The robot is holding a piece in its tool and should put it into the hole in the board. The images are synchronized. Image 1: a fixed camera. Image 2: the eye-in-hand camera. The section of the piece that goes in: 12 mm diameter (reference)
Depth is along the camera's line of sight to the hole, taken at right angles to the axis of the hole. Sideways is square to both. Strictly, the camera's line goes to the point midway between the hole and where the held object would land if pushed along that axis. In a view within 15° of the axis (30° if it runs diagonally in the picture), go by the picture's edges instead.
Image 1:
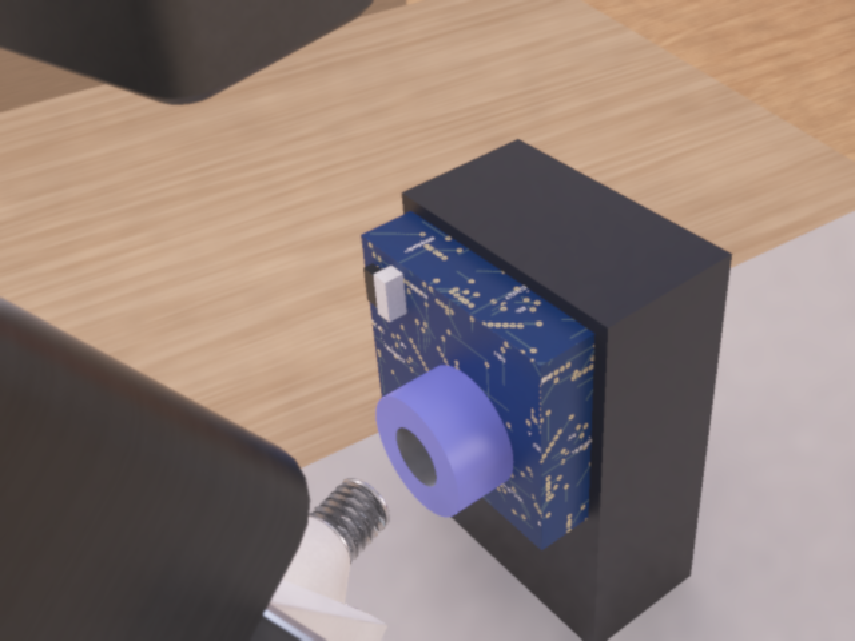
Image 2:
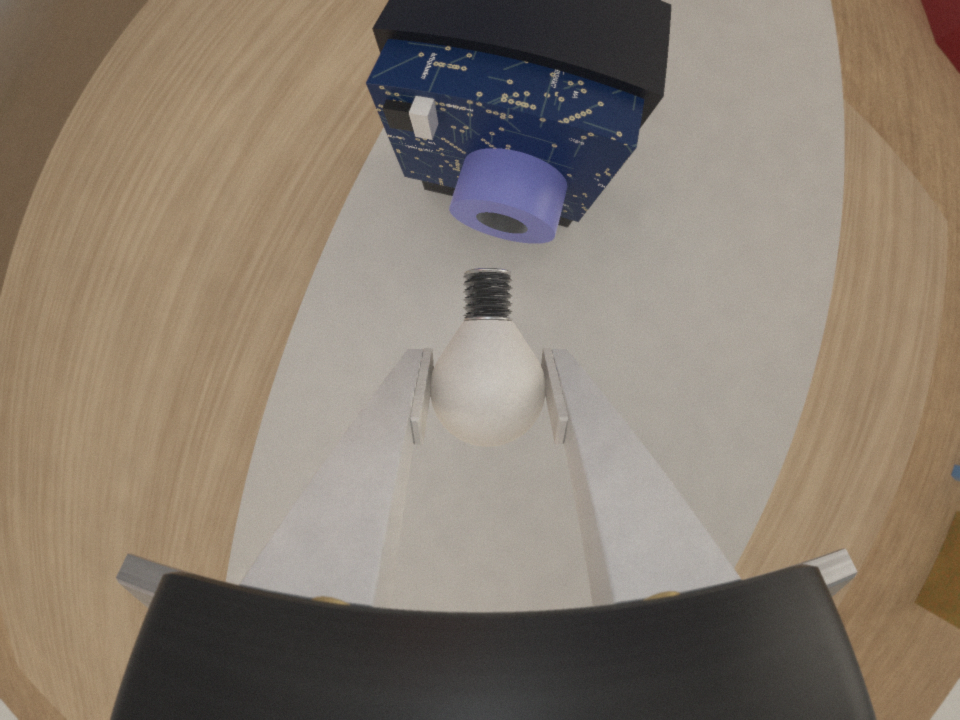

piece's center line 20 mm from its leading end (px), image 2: (487, 355)
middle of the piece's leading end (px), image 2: (487, 272)
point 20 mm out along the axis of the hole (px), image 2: (479, 303)
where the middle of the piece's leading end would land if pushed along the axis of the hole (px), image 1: (417, 470)
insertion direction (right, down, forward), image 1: [0.79, -0.42, 0.45]
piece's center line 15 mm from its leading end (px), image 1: (313, 554)
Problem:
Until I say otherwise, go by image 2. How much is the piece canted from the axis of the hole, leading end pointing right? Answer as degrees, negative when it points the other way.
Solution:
-15.5
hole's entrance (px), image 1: (416, 457)
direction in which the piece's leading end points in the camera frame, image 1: [0.60, -0.53, 0.61]
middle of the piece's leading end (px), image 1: (367, 501)
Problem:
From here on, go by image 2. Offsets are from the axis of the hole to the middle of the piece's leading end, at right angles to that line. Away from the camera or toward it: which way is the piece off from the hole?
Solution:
away
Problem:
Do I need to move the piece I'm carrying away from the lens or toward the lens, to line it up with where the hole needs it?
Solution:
I need to move it toward the lens.
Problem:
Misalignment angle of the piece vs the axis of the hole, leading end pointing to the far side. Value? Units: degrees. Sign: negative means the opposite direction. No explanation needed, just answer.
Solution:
0.7
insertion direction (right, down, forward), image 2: [0.27, -0.96, -0.02]
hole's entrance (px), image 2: (501, 223)
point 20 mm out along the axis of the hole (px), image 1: (327, 510)
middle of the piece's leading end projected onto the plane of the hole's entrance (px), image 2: (500, 227)
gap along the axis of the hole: 11.7 mm
